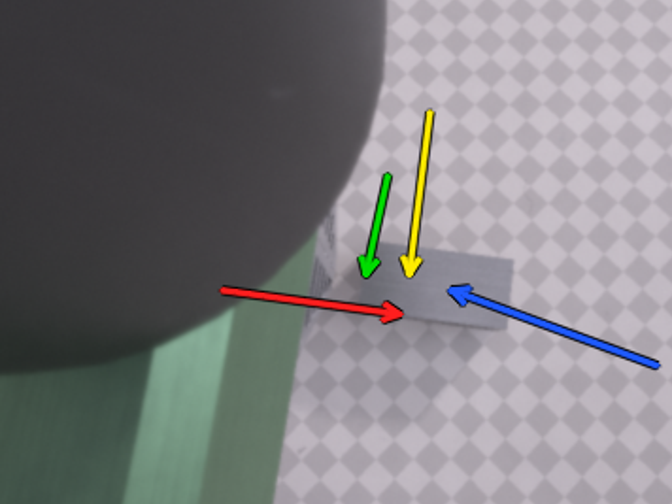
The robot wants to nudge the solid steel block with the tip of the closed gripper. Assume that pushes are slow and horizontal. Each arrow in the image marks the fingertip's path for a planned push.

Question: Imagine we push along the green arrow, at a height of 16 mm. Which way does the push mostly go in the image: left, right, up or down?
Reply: down

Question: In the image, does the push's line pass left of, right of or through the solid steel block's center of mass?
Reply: Left of it

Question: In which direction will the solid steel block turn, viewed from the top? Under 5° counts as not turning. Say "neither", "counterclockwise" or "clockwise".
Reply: counterclockwise
